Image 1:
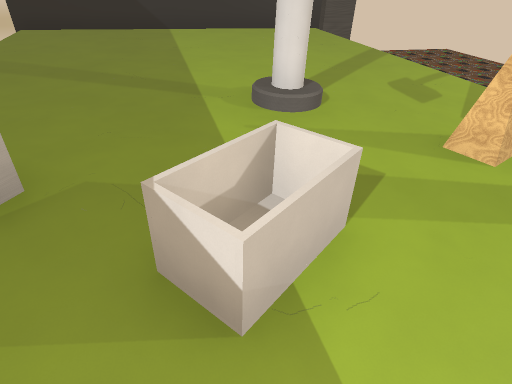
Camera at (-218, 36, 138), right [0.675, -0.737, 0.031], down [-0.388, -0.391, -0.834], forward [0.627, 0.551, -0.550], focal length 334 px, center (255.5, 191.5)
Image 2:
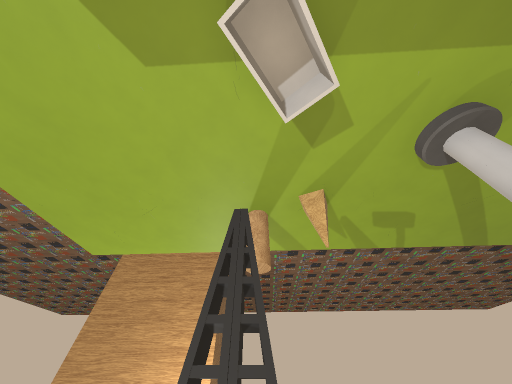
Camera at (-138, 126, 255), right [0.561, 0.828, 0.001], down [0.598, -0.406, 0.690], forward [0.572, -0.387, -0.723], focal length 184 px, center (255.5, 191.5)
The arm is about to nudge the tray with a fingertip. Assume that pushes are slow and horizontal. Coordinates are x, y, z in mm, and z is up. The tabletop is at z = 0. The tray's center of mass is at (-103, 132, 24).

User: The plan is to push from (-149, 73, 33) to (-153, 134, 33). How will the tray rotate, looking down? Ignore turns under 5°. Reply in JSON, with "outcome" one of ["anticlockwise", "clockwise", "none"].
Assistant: {"outcome": "clockwise"}
